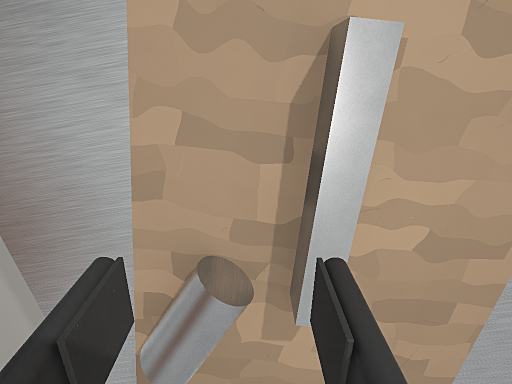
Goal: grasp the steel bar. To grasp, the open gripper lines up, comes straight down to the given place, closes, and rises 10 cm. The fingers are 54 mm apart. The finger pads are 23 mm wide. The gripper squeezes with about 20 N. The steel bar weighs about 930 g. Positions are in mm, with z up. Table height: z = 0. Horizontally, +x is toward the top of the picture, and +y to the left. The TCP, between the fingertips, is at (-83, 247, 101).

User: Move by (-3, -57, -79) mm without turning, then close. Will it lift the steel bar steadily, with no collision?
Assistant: Yes
